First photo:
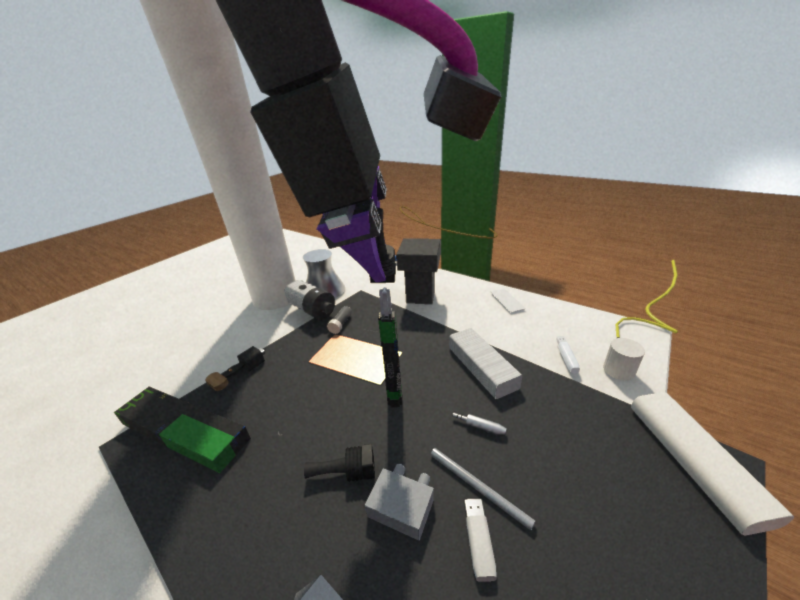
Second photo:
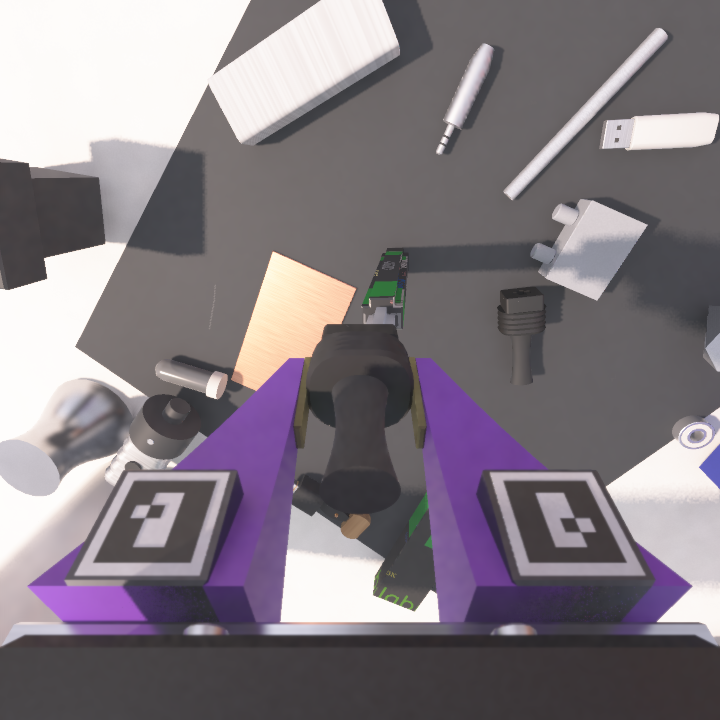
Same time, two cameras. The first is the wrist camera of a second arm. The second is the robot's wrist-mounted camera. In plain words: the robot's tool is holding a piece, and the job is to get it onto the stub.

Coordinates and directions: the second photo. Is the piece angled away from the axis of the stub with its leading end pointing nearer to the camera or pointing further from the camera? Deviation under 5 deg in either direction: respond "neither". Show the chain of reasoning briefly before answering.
Leading end at [360, 357]
50 mm back along its center line: [360, 475]
If it were straight, that would be at [323, 475]
The difference has a component of 8.2 px nearer to the camera
At about 4.85 px/mm, that's 8.2 / 4.85 = 1.7 mm
Its back end leans asin(1.7 / 50) = 2° that way, so its leading end points further from the camera
Answer: neither

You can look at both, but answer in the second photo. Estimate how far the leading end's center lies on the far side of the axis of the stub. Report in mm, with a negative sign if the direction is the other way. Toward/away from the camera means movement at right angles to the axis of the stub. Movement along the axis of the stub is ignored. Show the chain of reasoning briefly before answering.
The second photo: leading end at [360, 357], stub at [376, 343]
The first photo: leading end at [383, 276], stub at [384, 289]
Let g be the gap along the axis, d the offset away from the second photo's camera, and s the offset to the right in the second photo
s ≈ -3.5 mm
In the second photo it looks 4.5 mm out along the axis: 0.37 g + 0.93 d + 0.03 s = 4.5
In the first photo it looks 10.2 mm out along the axis: 0.86 g + 0.18 d - 0.48 s = 10.2
Solving: g = 9.7 mm, d = 1.1 mm
Answer: 1.1

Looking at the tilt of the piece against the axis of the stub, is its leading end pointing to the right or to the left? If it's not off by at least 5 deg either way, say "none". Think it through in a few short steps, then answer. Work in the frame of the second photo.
Leading end at [360, 357]
50 mm back along its center line: [360, 475]
If it were straight, that would be at [323, 475]
The difference has a component of 34.8 px to the right
At about 6.08 px/mm, that's 34.8 / 6.08 = 5.7 mm
Its back end leans asin(5.7 / 50) = 7° that way, so its leading end points to the left
Answer: left

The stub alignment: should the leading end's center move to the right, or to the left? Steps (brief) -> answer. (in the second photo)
Leading end at [360, 357], stub at [376, 343]
Gap along the axis ≈ 9.7 mm
Pushed straight on, it lands at [363, 344]
Its miss has a component of 11.9 px to the left
Scale that way ≈ 3.43 px/mm
Offset = 11.9 / 3.43 = 3.5 mm
Answer: right

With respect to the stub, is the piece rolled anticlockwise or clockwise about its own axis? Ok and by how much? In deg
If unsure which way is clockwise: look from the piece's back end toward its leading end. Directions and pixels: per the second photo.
clockwise, 3 deg

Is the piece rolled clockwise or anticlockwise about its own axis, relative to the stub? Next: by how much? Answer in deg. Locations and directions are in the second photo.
clockwise, 3 deg
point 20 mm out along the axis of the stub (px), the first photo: [382, 266]
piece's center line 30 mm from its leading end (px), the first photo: [379, 242]
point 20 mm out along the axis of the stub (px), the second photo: [369, 373]
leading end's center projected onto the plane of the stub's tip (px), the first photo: [384, 286]

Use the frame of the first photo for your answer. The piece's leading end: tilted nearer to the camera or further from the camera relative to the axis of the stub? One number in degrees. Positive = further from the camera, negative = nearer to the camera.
7

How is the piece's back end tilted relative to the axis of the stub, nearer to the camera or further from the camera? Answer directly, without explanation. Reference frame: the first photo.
nearer
